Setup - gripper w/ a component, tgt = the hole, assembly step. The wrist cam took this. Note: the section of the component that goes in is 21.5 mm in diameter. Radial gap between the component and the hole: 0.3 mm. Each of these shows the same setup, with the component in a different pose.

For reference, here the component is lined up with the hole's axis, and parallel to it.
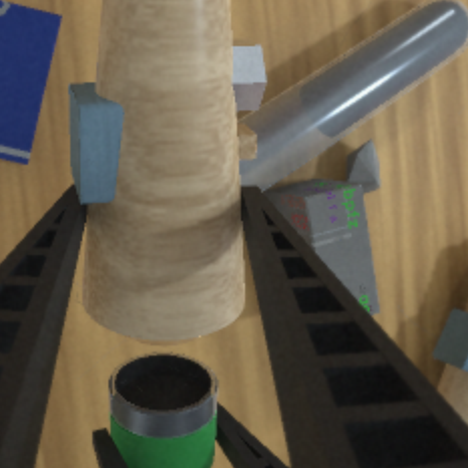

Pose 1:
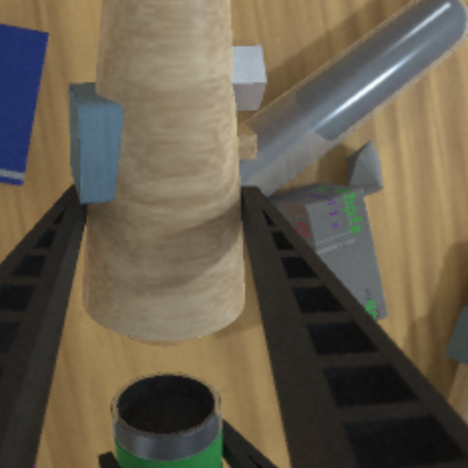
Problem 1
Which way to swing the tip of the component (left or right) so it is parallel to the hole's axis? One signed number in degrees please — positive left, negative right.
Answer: -3.2
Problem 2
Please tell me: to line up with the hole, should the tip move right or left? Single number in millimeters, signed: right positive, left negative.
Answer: -0.7
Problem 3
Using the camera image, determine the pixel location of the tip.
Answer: (163, 320)
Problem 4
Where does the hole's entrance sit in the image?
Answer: (165, 402)
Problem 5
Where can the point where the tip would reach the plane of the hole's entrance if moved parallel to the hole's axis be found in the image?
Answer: (168, 391)
